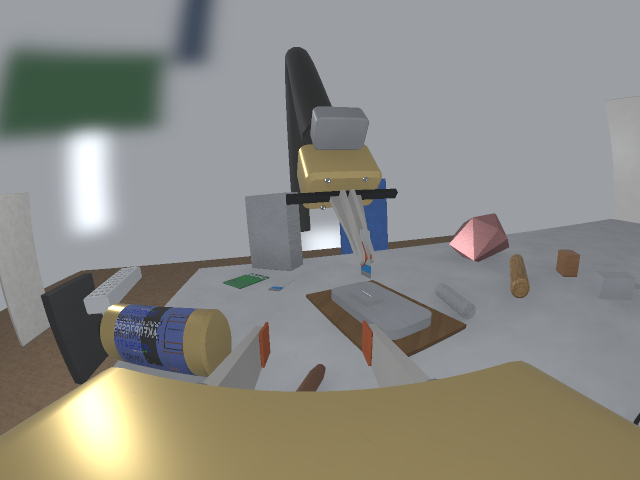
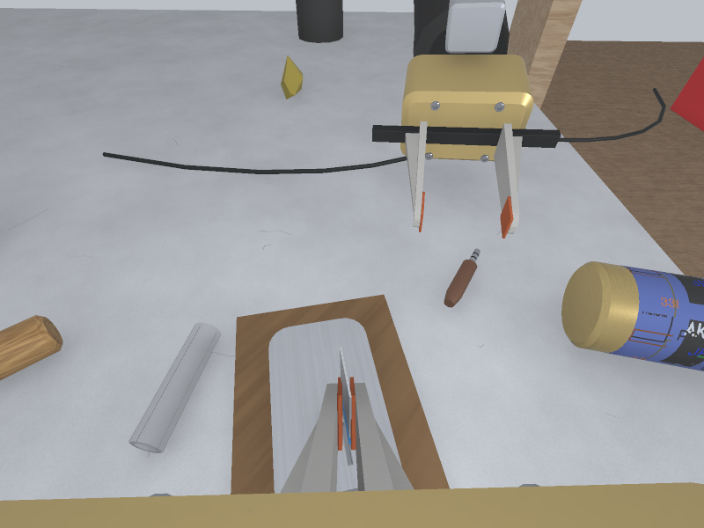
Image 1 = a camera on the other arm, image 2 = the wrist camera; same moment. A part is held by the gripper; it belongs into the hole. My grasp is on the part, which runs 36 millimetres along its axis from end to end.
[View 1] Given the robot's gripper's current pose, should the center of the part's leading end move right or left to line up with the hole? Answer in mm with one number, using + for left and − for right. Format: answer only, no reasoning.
+0.1
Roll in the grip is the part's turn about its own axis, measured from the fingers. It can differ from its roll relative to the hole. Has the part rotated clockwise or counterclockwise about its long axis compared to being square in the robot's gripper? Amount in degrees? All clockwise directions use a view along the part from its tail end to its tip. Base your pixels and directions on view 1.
Counterclockwise, 10°
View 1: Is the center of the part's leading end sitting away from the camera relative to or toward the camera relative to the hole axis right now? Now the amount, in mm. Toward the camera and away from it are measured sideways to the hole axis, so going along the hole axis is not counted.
Toward, 0.1 mm
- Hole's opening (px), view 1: [366, 294]
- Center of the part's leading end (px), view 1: [365, 276]
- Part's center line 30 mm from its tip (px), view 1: [365, 238]
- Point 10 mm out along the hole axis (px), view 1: [365, 282]
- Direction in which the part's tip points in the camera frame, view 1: [0.06, 0.98, 0.18]
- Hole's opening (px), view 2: [346, 442]
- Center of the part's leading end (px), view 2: [346, 426]
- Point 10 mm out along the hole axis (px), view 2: [346, 432]
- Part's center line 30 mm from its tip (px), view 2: [345, 382]
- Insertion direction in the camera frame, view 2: [-0.01, 0.69, 0.72]
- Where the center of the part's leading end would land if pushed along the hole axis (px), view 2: [346, 441]
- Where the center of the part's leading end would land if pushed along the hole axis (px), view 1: [366, 294]
